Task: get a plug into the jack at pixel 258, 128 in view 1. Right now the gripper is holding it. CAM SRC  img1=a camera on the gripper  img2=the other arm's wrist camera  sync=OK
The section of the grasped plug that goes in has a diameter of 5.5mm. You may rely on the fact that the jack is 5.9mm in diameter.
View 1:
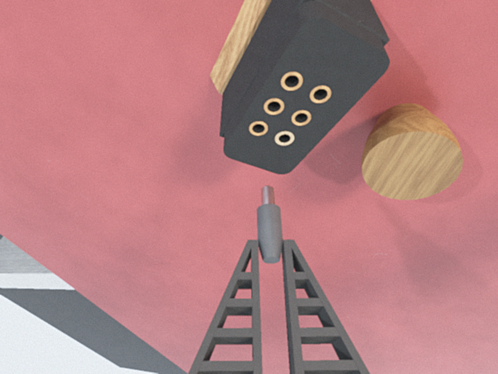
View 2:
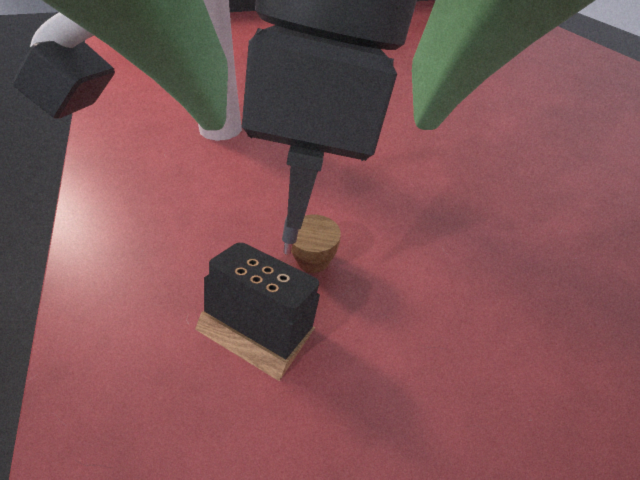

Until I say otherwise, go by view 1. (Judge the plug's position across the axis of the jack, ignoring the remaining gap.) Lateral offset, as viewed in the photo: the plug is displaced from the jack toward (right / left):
Right
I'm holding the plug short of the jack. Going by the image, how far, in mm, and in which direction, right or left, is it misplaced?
3.0 mm, right
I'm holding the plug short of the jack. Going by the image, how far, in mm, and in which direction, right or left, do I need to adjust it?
3.0 mm, left
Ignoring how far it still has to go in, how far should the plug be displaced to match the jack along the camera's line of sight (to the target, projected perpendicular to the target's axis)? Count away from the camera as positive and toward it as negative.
-6.6 mm
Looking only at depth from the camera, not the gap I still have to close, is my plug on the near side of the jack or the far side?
It's on the far side.
